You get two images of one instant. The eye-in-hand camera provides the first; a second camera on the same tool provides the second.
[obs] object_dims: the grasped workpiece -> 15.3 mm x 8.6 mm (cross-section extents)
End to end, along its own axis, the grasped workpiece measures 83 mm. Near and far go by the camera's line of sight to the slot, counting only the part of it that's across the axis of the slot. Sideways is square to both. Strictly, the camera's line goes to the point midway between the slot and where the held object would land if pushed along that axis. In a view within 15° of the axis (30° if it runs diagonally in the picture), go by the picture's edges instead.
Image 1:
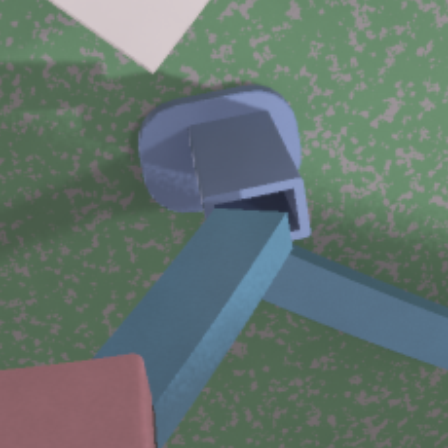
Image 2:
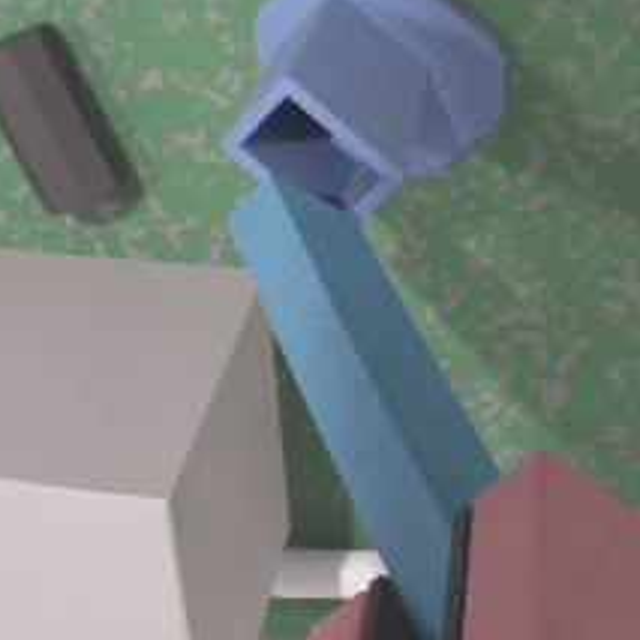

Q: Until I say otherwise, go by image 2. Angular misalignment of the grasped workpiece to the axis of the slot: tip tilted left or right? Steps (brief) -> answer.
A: Tip at [292, 218]
50 mm back along its center line: [441, 510]
If it were straight, that would be at [206, 422]
The difference has a component of 258.1 px right
At about 10.22 px/mm, that's 258.1 / 10.22 = 25.3 mm
Its rear end leans asin(25.3 / 50) = 30° that way, so its tip points left
So: Left
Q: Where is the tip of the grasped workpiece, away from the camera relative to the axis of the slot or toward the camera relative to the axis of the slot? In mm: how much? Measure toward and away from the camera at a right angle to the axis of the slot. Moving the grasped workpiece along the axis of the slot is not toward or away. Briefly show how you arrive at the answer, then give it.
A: Image 2: tip at [292, 218], slot at [310, 161]
Image 1: tip at [253, 227], slot at [257, 217]
Let g be the gap along the axis, d the offset away from image 2's camera, and s the offset to the right in image 2
s ≈ 0.6 mm
In image 2 it looks 7.8 mm out along the axis: 0.41 g + 0.91 d = 7.8
In image 1 it looks 1.7 mm out along the axis: 0.45 g - 0.87 d + 0.18 s = 1.7
Solving: g = 10.7 mm, d = 3.7 mm
So: 3.7 mm away
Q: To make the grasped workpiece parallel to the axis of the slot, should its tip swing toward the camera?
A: No
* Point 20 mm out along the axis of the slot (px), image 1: [272, 261]
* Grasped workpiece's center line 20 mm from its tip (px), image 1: [212, 286]
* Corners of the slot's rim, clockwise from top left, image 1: [214, 204], [293, 187], [300, 229], [221, 246]
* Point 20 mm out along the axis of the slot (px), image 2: [285, 221]
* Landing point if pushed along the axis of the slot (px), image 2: [305, 186]
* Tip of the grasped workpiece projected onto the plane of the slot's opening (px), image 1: [246, 205]
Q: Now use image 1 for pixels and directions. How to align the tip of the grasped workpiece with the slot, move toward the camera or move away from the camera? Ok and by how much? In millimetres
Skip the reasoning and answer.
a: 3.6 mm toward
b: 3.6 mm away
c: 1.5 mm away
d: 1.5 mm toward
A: b
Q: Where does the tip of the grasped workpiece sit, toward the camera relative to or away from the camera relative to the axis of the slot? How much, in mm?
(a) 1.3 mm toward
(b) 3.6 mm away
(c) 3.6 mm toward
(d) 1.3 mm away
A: c
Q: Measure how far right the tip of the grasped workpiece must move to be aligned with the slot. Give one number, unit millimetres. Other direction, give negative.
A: +1.4
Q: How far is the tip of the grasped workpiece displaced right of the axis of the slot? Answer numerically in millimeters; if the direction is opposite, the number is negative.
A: -1.4
